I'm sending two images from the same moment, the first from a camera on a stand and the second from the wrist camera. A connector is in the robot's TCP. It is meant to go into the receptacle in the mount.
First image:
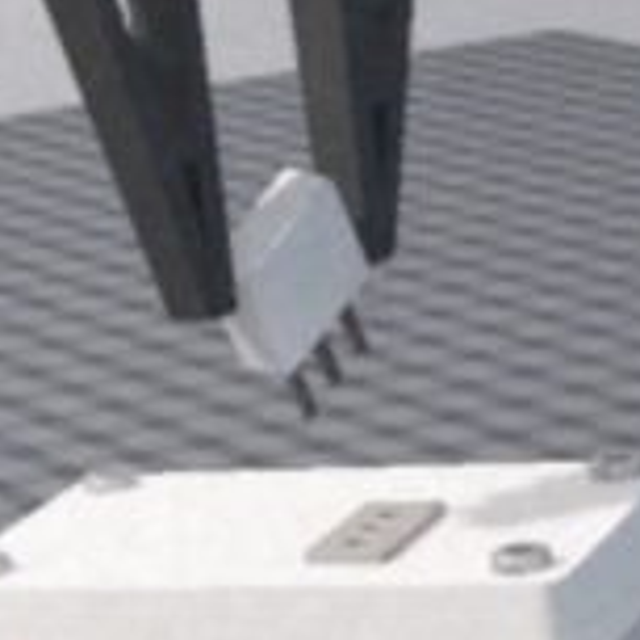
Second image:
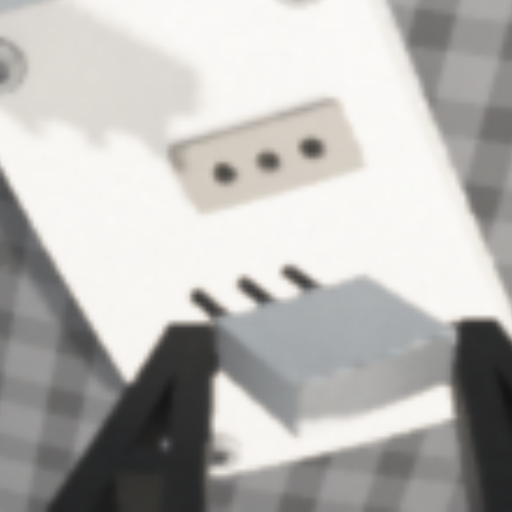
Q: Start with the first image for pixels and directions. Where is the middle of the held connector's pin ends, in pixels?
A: [335, 381]
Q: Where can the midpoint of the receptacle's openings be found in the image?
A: [374, 526]
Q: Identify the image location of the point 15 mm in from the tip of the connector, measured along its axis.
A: [293, 286]
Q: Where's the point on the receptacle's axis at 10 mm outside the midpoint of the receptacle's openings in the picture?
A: [362, 438]
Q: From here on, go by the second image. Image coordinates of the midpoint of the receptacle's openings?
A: [266, 162]
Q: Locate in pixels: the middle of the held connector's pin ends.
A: [242, 283]
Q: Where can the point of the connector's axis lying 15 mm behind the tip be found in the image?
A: [321, 343]
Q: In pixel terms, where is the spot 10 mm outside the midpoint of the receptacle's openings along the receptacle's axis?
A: [266, 214]
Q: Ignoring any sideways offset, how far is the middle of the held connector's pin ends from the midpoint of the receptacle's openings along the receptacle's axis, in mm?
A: 15.6 mm
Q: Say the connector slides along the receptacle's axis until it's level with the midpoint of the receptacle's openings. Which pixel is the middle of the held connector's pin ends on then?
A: [246, 198]
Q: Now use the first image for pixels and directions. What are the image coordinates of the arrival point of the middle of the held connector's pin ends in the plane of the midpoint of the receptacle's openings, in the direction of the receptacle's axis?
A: [353, 516]
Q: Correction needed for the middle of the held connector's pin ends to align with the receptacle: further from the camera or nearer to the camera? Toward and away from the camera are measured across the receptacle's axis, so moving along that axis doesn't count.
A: nearer
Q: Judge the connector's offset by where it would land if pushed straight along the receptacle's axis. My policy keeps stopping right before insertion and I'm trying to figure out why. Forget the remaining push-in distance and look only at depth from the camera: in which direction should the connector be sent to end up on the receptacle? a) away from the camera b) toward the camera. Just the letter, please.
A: b
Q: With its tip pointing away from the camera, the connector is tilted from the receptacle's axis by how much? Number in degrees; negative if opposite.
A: +29.9
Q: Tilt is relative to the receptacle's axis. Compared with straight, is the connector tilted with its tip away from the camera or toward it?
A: It's tilted with its tip away from the camera.
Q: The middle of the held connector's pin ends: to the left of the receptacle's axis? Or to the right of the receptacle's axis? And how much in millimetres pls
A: 2.1 mm left
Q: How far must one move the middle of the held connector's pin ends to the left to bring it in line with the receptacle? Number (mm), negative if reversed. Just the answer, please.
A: -2.1
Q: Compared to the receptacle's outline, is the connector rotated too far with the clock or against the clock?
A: with
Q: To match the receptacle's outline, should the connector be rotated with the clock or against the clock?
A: against
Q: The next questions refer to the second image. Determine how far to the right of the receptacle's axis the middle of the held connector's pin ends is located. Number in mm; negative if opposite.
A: -2.1
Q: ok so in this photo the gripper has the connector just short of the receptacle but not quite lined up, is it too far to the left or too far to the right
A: too far to the left
